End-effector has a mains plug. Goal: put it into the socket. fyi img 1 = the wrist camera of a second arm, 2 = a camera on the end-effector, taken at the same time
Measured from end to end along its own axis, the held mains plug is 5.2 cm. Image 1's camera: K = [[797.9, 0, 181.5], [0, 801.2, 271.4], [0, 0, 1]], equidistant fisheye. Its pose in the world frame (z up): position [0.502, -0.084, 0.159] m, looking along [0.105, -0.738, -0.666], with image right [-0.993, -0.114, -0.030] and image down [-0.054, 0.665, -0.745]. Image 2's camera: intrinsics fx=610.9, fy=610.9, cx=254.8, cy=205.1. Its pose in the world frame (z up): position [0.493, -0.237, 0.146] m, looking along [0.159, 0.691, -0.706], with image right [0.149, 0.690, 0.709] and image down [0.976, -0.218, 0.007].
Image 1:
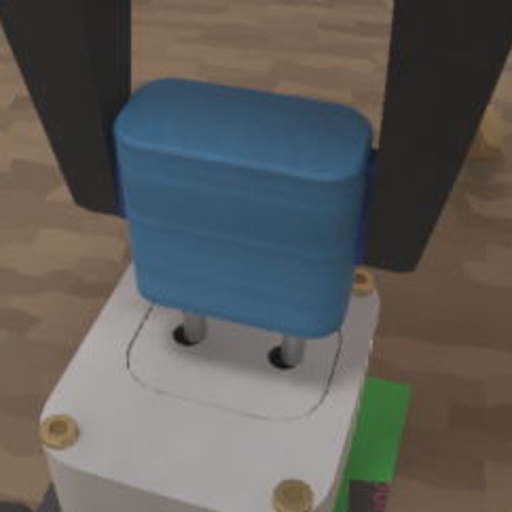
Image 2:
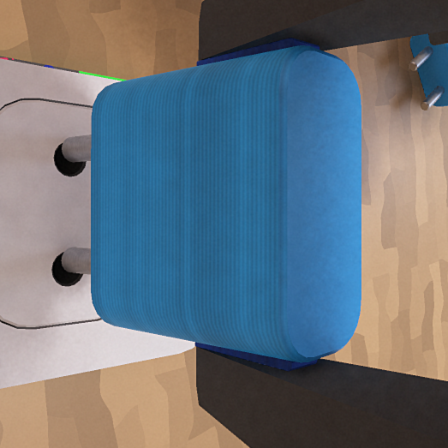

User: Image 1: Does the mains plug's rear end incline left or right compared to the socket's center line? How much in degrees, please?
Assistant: 1 degree left
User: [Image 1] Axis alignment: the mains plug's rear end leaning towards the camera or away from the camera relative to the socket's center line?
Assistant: towards
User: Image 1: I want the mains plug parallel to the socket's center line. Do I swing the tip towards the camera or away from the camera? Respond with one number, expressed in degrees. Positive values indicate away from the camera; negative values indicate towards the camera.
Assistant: -6
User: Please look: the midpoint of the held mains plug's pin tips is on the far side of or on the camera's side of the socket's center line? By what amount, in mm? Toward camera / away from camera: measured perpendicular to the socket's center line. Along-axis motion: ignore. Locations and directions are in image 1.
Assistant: 0 mm
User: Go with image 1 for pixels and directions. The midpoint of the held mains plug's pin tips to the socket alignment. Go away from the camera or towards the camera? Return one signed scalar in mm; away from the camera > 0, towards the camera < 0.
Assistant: 0
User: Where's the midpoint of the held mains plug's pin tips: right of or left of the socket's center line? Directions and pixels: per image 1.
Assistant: right
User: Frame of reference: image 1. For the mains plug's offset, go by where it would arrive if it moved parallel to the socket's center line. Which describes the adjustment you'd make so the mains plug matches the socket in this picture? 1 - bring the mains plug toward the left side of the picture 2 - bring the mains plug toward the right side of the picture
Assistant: 1
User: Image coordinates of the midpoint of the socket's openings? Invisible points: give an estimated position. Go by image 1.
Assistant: [235, 345]
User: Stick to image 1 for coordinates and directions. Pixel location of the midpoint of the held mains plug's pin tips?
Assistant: [243, 346]
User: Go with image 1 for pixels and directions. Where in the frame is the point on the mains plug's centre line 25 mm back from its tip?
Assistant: [243, 254]
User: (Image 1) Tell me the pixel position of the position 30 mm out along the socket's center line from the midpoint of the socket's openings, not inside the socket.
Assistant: [238, 220]
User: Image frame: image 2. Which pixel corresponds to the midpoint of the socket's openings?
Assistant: [69, 213]
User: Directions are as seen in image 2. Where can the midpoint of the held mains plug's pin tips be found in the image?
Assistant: [71, 204]
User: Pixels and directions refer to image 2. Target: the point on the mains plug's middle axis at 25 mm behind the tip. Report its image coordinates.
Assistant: [170, 204]
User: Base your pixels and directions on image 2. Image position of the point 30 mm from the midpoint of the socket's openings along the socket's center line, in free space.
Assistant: [176, 217]
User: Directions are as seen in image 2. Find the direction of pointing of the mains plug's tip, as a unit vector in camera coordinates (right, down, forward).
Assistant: [-0.78, 0.00, 0.63]
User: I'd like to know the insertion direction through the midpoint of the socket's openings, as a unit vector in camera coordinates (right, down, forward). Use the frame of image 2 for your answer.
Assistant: [-0.71, -0.01, 0.71]
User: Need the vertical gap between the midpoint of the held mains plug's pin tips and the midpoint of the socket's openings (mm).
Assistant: 0
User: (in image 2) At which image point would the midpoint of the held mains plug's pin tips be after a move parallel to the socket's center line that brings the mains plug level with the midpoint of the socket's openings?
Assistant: [69, 204]
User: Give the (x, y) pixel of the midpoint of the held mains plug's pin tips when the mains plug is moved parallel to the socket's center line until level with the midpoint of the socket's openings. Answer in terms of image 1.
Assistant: [243, 347]
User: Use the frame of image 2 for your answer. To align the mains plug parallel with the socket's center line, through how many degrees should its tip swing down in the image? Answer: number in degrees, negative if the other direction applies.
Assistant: -1
